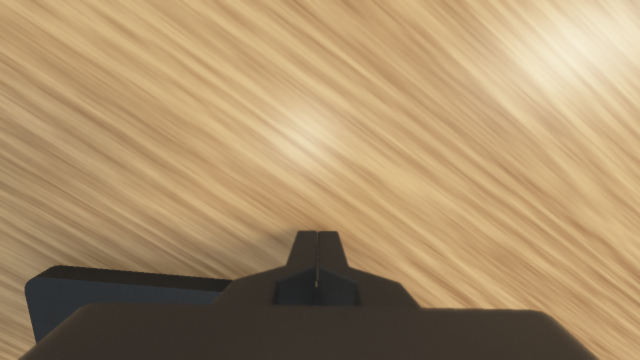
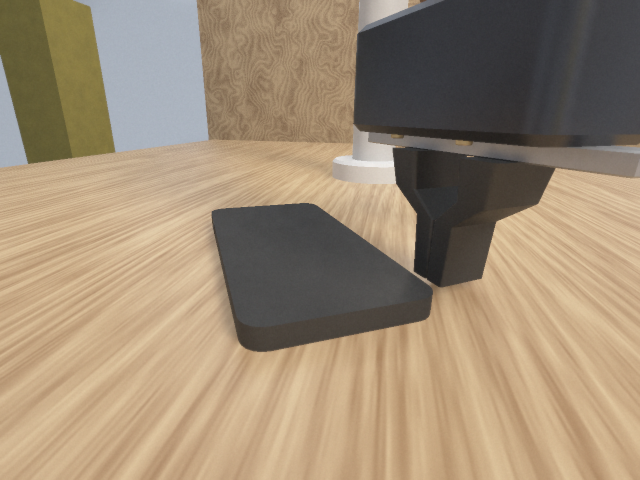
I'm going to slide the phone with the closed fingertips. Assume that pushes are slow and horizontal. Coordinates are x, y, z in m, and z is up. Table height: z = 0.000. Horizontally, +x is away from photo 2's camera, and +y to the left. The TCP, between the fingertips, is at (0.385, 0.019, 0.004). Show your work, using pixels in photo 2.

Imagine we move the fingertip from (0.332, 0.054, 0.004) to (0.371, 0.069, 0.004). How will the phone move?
Center of mass: (291, 247)
Path: (385, 353) to (327, 288)
The line of the push goes through the center of mass.
That leaves almost no lever to turn it.
Answer: It slides along with almost no turn.
